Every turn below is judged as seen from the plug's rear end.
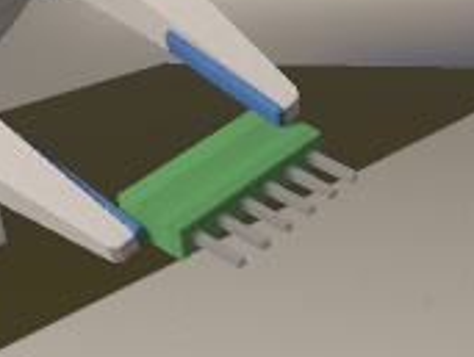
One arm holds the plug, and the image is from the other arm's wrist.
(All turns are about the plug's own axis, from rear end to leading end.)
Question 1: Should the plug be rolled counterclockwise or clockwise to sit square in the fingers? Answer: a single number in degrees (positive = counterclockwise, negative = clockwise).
-12
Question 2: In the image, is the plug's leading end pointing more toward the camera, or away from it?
Toward
